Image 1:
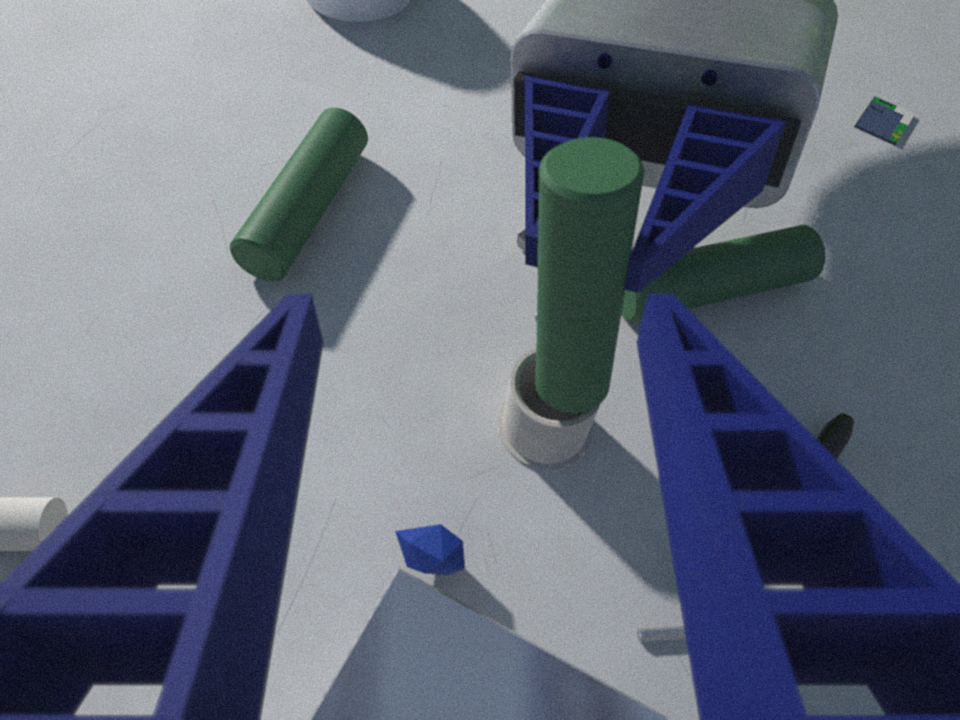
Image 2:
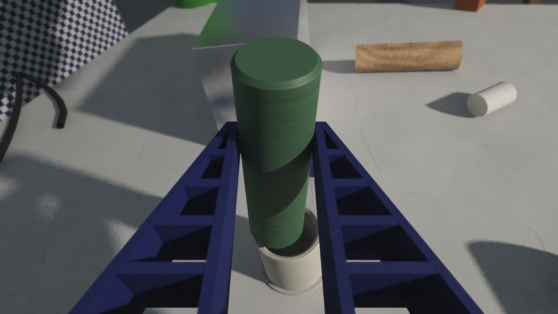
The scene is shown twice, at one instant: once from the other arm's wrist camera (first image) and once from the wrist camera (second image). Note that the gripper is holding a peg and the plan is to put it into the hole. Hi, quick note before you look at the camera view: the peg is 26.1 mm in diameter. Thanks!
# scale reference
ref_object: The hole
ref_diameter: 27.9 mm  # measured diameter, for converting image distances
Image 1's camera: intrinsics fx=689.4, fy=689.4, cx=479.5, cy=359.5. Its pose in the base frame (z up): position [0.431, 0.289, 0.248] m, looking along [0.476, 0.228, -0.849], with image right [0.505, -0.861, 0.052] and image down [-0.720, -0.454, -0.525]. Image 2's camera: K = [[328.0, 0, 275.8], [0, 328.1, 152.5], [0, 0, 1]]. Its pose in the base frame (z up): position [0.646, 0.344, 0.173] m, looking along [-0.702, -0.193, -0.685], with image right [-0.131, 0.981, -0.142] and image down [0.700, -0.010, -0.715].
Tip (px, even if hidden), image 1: (572, 384)
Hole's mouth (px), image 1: (557, 384)
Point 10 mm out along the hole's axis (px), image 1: (561, 370)
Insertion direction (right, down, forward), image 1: [-0.05, 0.53, 0.85]
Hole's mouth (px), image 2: (287, 229)
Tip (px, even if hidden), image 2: (276, 225)
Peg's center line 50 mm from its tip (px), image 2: (276, 157)
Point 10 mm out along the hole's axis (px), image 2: (285, 217)
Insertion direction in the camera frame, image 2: [0.14, 0.71, 0.69]
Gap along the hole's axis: 0.4 cm
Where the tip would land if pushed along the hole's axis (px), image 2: (277, 229)
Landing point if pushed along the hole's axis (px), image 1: (570, 390)
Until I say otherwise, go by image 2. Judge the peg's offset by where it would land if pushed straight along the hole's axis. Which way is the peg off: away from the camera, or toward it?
away
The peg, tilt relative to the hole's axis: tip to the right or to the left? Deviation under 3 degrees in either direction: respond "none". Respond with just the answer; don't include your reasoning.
Left
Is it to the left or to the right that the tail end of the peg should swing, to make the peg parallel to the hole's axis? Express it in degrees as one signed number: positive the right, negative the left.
-7
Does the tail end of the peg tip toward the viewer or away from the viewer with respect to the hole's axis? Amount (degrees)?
Toward, 6 degrees
